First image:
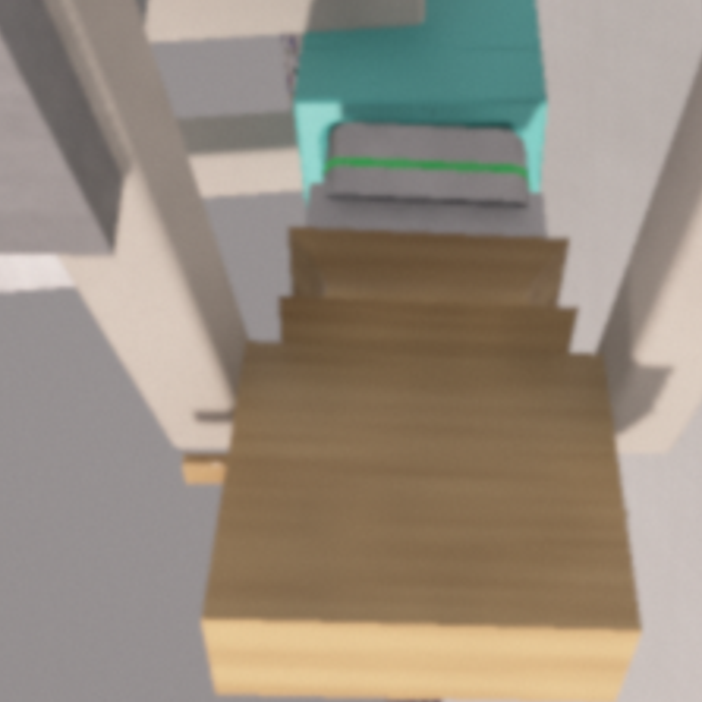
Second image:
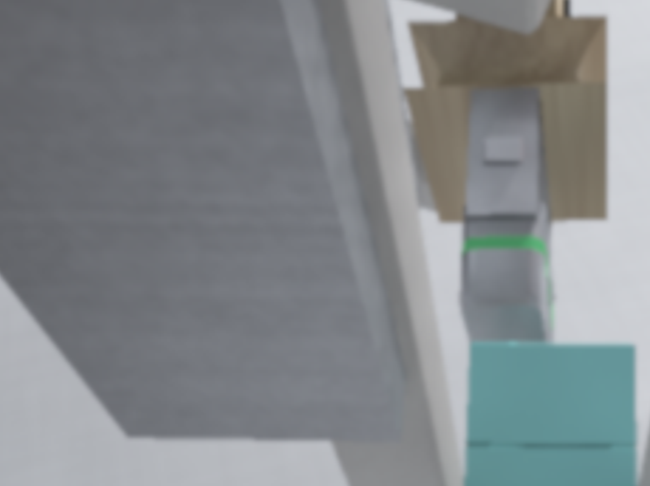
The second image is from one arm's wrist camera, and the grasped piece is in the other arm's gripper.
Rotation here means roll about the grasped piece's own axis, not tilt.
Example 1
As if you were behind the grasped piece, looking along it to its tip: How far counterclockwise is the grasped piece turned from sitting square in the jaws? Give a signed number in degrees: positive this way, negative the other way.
-2.1
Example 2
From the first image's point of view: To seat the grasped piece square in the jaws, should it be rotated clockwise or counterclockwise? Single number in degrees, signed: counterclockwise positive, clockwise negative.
+2.1
